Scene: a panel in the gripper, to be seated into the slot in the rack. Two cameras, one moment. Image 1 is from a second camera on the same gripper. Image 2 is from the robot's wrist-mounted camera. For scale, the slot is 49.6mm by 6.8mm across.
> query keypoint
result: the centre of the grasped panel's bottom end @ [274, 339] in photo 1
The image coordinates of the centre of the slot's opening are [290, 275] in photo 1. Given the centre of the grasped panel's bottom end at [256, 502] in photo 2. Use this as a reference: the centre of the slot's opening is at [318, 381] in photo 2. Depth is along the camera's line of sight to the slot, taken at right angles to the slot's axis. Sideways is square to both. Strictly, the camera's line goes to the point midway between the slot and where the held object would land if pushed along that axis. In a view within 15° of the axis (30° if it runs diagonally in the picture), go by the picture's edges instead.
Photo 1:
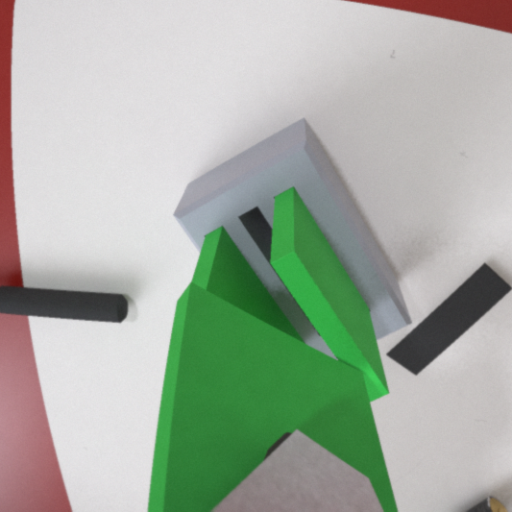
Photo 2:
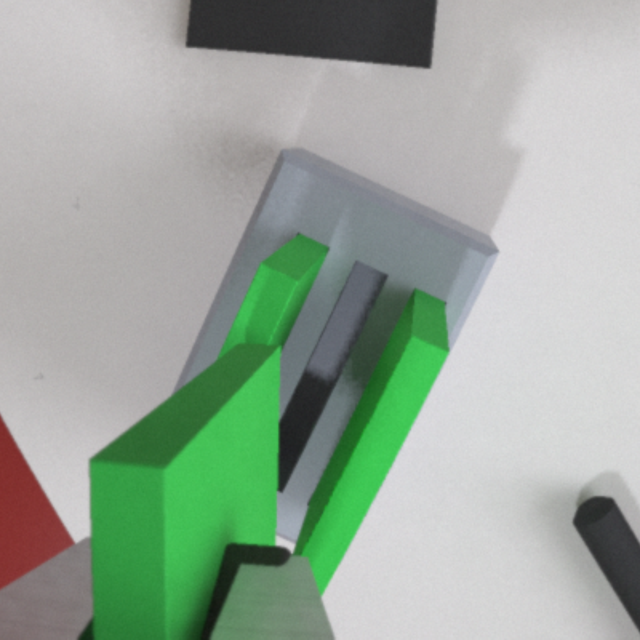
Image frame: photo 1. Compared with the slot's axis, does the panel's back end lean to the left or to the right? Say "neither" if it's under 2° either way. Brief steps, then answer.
Leading end at [274, 339]
20 mm back along its center line: [279, 400]
If it were straight, that would be at [273, 395]
The difference has a component of 5.1 px to the right
At about 4.86 px/mm, that's 5.1 / 4.86 = 1.0 mm
Its back end leans asin(1.0 / 20) = 3° that way, so its leading end points to the left
Final answer: right

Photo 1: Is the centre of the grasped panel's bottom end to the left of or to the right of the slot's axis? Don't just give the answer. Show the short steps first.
Leading end at [274, 339], slot at [290, 275]
Gap along the axis ≈ 45.1 mm
Pushed straight in, it lands at [277, 253]
Its miss has a component of 13.0 px to the left
Scale that way ≈ 3.25 px/mm
Offset = 13.0 / 3.25 = 4.0 mm
Final answer: left

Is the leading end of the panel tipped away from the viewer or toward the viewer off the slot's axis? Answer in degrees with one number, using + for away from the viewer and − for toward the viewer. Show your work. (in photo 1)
If it were straight, the panel would be seen about 35° from end-on
It's seen about 40° from end-on
Its back end leans 40 - 35 = 5° away from the viewer, so its leading end points toward the viewer
Final answer: -5

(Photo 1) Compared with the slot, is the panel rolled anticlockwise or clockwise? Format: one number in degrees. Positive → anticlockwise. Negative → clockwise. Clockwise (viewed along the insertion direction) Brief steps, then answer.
Across its leading end, its midline runs from [183, 290] to [354, 379]
Matched to the slot, that would run from [214, 264] to [325, 400]
So it's rolled about 23° anticlockwise
Final answer: +23

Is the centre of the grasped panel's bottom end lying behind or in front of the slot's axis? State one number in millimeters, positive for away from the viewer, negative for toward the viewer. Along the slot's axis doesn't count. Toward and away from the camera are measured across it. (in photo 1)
-7.6

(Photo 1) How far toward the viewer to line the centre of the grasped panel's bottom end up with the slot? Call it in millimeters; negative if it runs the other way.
-7.6
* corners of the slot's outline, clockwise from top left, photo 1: [237, 216], [257, 205], [337, 327], [319, 336]
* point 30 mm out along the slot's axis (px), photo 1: [290, 330]
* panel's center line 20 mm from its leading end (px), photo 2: [233, 547]
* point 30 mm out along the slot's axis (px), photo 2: [296, 427]
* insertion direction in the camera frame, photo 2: [0.09, -0.04, 0.99]
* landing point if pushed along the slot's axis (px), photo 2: [297, 417]
